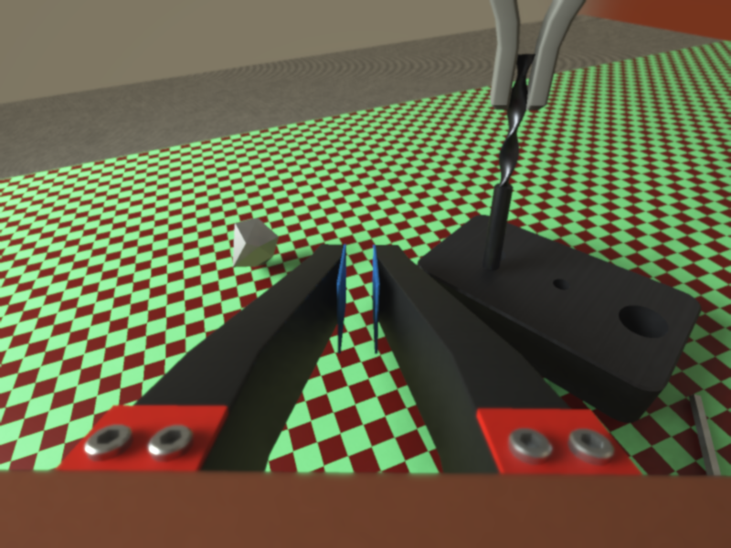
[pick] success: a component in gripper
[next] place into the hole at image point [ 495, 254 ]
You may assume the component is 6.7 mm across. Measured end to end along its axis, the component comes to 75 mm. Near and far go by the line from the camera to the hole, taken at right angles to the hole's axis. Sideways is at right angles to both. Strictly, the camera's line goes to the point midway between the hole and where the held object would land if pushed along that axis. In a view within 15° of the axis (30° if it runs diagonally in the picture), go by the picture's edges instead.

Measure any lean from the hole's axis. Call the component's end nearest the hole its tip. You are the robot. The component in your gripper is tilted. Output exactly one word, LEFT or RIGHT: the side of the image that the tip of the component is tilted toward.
RIGHT
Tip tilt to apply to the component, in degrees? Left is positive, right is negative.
+2°
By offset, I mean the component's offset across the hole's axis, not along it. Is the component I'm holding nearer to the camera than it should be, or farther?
It's nearer than it should be.
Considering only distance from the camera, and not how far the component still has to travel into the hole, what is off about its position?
It is too close to the camera
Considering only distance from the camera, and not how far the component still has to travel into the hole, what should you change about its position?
Move it farther from the camera
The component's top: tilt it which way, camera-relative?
Toward the camera.
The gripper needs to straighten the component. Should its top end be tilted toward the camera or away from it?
toward
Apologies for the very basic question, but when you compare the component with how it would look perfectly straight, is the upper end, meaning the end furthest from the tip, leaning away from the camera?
Yes
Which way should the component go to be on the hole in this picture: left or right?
right
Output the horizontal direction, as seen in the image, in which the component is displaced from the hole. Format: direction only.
left
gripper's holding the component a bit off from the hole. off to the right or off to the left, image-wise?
to the left
